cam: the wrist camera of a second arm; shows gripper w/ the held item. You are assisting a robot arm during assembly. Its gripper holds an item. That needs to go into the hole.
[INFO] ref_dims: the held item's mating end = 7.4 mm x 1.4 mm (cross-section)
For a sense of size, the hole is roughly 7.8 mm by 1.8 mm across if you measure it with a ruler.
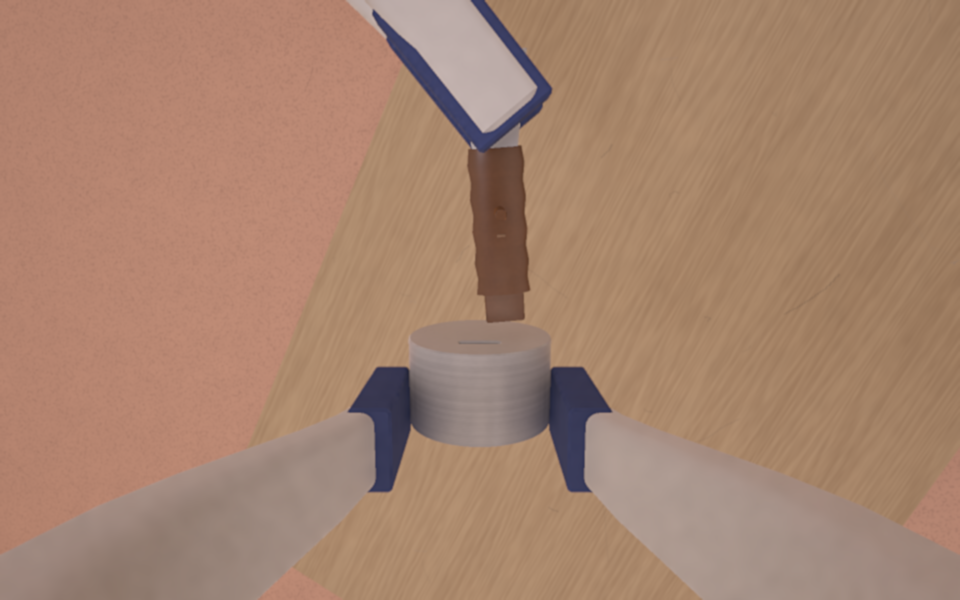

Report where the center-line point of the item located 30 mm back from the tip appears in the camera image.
(495, 160)

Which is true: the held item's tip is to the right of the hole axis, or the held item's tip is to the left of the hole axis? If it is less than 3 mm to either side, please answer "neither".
Right

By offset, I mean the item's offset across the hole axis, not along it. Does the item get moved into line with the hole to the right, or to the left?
left

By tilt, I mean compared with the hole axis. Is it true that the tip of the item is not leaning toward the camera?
Yes

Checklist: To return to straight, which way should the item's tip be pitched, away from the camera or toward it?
The tip should be pitched 7° toward the camera.

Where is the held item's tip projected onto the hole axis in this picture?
(479, 320)

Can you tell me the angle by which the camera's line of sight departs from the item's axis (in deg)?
70 degrees

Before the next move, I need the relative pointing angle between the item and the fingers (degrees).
36 degrees

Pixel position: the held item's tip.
(505, 320)

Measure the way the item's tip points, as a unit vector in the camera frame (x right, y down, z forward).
[0.07, 0.95, 0.31]

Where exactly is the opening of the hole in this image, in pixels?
(479, 342)

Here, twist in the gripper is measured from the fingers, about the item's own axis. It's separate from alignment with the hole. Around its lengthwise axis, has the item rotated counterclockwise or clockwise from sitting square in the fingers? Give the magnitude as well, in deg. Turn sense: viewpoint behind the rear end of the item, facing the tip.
Counterclockwise, 2 degrees

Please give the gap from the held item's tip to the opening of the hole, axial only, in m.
0.0043 m
